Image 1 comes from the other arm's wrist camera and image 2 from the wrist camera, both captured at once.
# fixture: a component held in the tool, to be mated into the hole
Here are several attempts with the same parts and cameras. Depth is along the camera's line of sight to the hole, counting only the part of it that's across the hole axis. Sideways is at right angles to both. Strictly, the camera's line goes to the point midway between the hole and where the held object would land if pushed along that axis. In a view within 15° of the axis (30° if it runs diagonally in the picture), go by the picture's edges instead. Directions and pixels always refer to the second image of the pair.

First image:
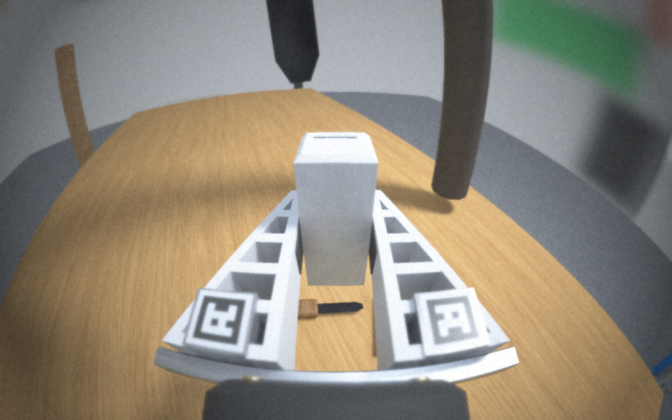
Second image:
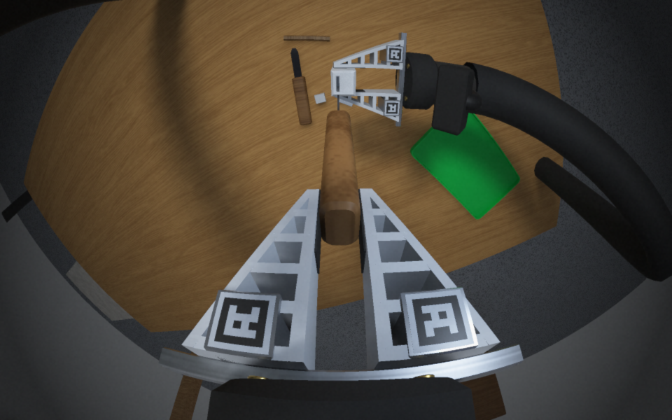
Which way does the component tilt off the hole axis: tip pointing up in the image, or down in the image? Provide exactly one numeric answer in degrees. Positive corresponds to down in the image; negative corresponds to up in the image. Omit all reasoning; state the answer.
-6
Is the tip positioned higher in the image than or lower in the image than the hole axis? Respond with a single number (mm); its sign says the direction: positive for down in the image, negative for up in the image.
+10.1
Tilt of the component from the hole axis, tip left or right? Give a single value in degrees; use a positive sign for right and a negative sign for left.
-1
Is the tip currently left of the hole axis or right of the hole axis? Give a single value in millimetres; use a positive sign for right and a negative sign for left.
+0.6
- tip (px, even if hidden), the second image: (338, 99)
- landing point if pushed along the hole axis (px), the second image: (338, 95)

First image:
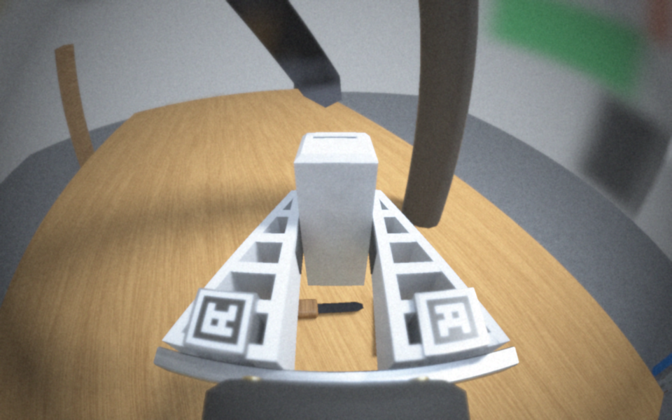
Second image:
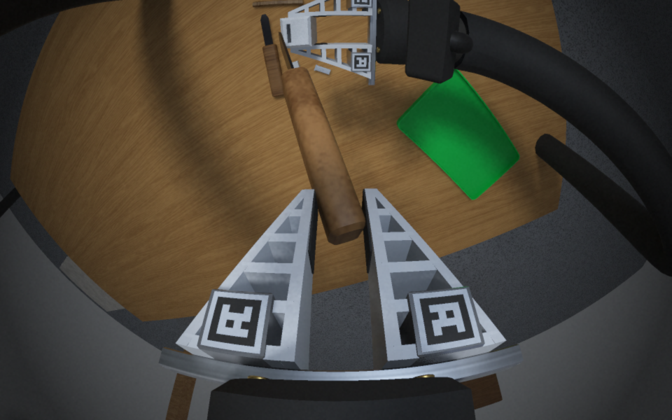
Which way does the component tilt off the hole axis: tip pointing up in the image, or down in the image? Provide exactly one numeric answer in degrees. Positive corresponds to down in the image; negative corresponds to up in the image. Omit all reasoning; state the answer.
-28
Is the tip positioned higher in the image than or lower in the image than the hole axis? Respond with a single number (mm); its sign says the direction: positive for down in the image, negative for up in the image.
+0.3
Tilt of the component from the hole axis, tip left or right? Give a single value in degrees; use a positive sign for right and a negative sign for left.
-18
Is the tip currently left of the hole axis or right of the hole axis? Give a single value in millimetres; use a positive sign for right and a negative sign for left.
-4.8
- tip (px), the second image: (279, 35)
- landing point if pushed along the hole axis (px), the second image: (282, 34)

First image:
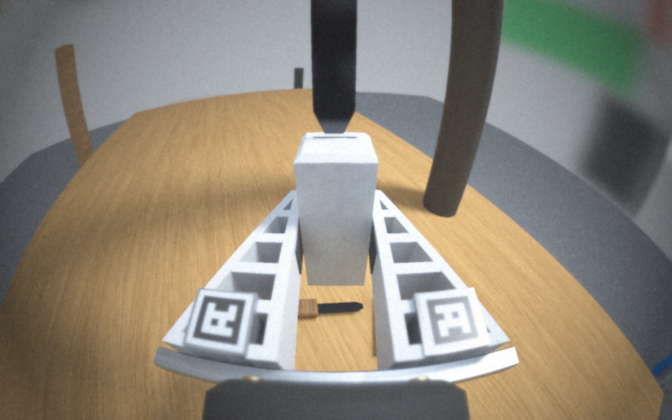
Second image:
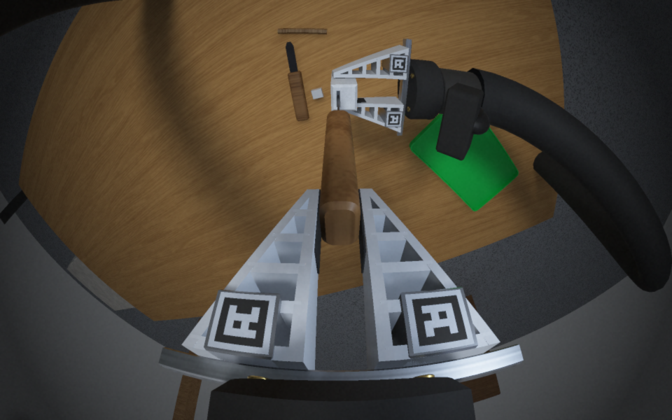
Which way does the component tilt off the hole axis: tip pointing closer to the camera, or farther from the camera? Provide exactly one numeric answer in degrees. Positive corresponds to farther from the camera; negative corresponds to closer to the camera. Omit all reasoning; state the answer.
0
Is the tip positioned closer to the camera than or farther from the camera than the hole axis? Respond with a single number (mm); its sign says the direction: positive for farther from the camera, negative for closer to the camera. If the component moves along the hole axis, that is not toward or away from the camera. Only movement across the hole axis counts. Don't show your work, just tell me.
0.0
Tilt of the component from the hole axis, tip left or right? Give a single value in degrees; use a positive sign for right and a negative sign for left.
0
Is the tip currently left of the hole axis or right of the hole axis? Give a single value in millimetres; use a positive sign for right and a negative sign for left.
0.0
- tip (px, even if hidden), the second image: (338, 99)
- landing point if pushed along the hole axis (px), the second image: (338, 99)

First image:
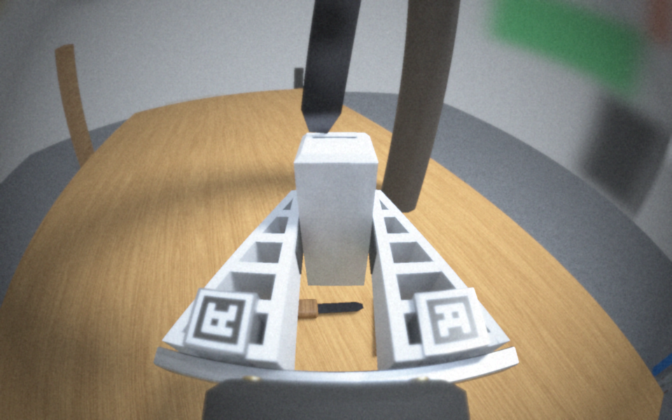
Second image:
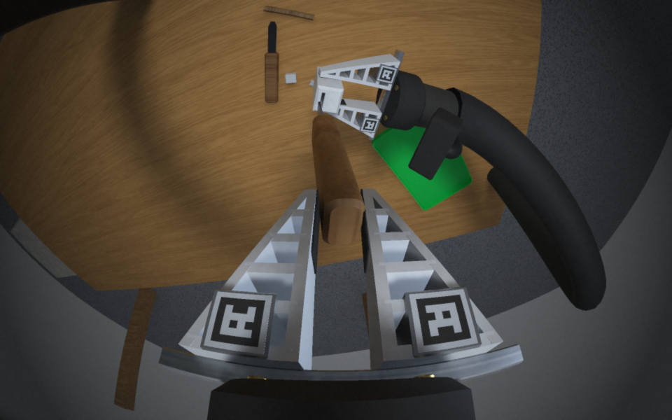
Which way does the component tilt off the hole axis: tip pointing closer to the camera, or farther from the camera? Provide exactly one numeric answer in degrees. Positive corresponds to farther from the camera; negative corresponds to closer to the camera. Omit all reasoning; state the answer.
+8
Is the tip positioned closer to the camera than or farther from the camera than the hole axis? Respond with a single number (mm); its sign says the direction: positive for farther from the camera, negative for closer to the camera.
+4.8
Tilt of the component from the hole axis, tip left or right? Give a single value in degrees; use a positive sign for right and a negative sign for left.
-3
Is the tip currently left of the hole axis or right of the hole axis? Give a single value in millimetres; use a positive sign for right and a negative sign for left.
-3.5
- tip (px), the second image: (318, 106)
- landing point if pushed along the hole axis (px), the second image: (318, 106)

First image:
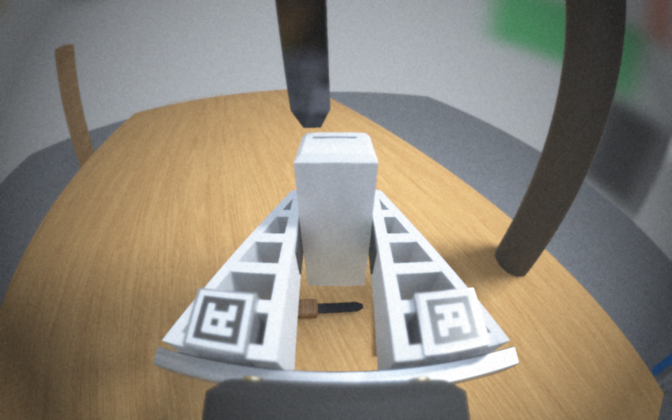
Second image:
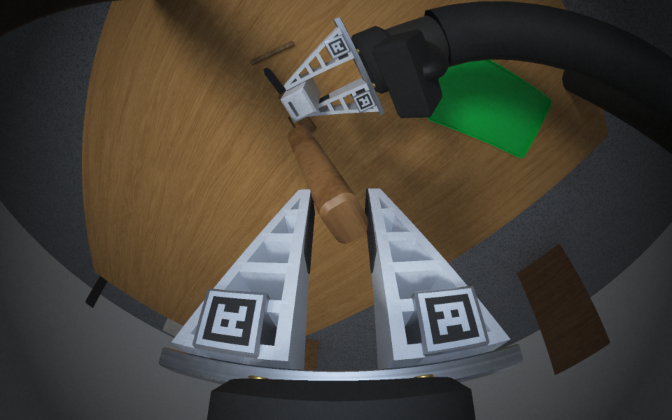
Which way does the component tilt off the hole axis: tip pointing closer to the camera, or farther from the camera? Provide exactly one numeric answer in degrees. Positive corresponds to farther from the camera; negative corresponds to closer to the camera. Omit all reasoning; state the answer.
+14
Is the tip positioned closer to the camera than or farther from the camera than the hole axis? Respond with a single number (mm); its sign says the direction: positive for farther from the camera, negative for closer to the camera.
+10.2
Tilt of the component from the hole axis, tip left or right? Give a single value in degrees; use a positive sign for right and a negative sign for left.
-12
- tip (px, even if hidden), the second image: (291, 121)
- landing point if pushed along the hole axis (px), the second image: (291, 120)

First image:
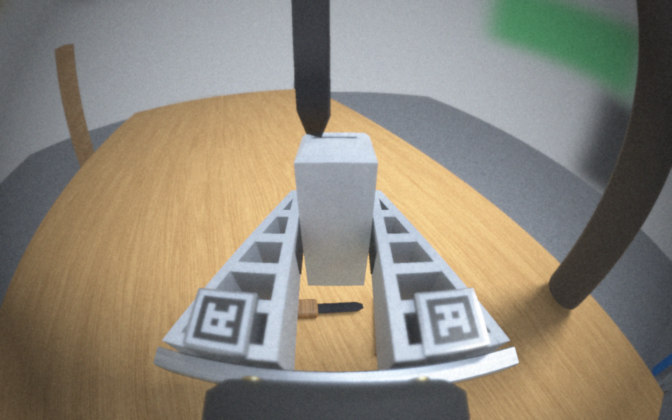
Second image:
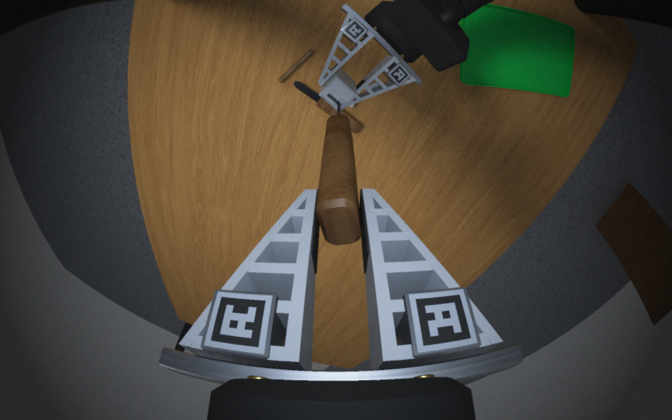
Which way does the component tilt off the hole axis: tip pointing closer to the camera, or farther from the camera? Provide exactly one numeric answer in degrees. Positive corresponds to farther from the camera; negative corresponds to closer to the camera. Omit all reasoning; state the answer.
+1
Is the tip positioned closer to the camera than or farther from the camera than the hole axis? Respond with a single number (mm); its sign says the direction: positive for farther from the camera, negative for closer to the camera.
+4.6
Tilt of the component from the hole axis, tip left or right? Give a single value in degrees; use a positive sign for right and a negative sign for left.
-1
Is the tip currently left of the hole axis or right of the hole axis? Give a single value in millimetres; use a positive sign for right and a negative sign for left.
+5.0
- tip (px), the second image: (339, 105)
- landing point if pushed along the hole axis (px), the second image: (339, 105)
